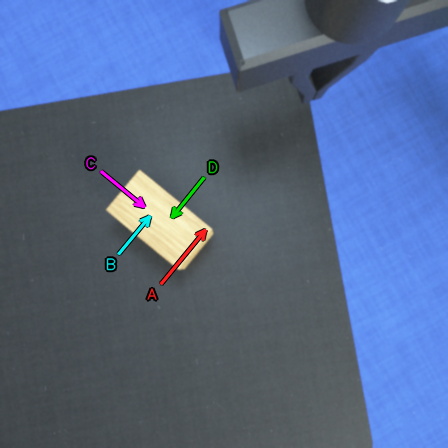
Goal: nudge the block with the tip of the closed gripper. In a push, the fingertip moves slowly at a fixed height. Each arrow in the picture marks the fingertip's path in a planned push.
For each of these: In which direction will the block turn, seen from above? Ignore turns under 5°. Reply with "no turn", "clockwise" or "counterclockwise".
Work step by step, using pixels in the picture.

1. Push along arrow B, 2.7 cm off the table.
Center of mass: (163, 222)
Path: (119, 253) to (149, 217)
Looking along the push, its line passes 1.5 cm left of the center of mass.
Pushing on the left turns it clockwise.
Answer: clockwise
